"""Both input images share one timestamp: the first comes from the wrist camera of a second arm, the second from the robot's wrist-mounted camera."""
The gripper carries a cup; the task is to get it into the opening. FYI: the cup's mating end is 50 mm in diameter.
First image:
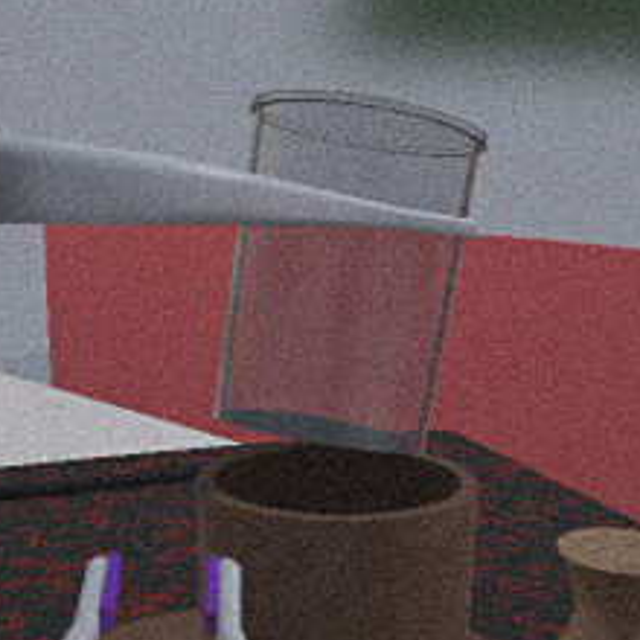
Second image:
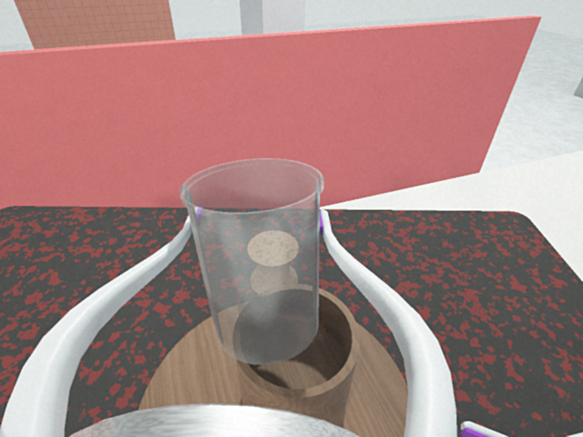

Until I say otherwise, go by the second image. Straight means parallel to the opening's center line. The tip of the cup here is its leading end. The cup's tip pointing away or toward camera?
toward
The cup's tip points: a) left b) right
b
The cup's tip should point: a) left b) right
a
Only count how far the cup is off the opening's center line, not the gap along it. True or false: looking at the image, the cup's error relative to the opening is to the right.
False
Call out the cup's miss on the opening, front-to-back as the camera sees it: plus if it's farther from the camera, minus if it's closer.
+2 mm
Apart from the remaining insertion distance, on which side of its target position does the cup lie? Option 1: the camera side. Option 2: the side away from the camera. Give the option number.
2
